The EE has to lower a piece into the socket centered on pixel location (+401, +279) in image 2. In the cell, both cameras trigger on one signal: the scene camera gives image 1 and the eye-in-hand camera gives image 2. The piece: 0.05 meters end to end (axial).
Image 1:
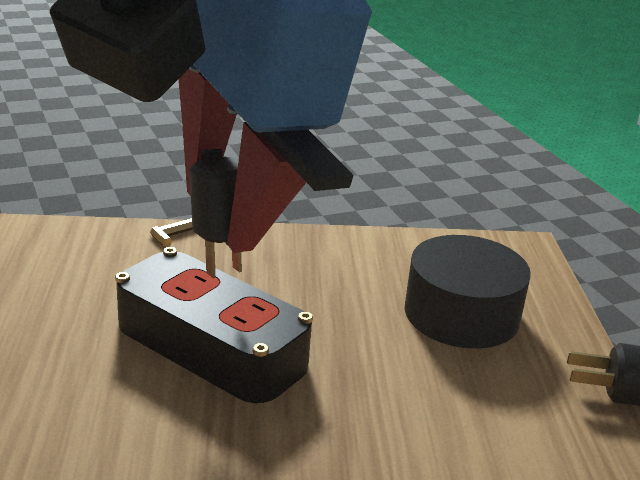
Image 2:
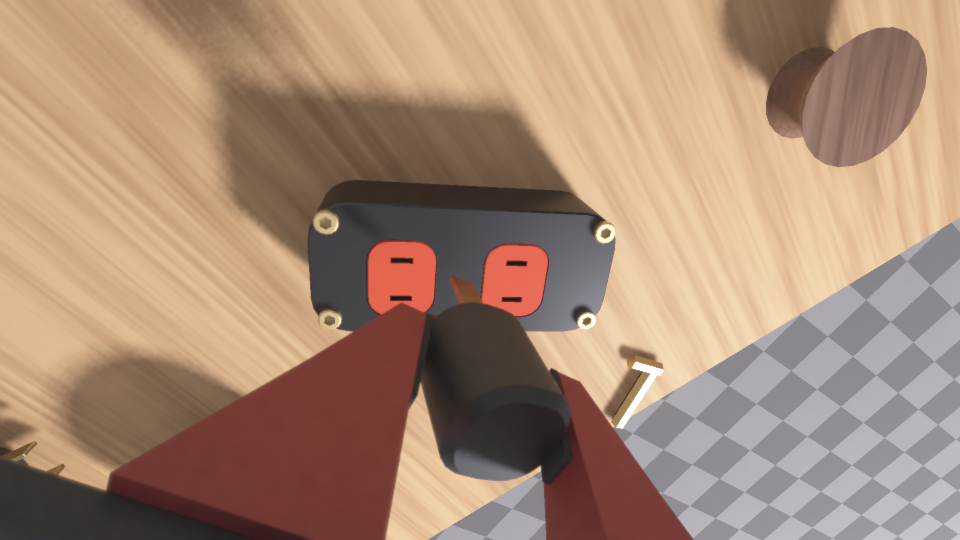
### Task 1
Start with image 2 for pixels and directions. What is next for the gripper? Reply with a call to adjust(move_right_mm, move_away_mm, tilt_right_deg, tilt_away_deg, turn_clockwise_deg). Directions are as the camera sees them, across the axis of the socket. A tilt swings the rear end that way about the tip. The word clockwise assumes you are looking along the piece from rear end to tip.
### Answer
adjust(-13.1, 0.6, -7, -6, -22)
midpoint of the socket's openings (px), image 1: (249, 313)
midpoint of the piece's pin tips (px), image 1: (224, 273)
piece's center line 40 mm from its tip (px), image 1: (221, 186)
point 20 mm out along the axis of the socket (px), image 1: (250, 275)
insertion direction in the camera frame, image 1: [-0.07, 0.86, 0.50]
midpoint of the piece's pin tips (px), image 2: (450, 299)
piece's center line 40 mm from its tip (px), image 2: (494, 406)
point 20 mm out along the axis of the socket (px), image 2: (402, 312)
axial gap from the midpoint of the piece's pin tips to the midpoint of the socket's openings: 17 mm
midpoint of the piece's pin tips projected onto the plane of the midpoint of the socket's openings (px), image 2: (444, 273)
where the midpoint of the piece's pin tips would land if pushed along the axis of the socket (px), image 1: (223, 304)
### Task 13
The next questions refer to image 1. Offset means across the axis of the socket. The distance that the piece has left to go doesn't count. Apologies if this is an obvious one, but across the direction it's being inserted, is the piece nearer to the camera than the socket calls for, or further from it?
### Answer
further
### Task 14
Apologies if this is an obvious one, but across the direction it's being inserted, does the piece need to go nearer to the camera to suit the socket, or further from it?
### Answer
nearer
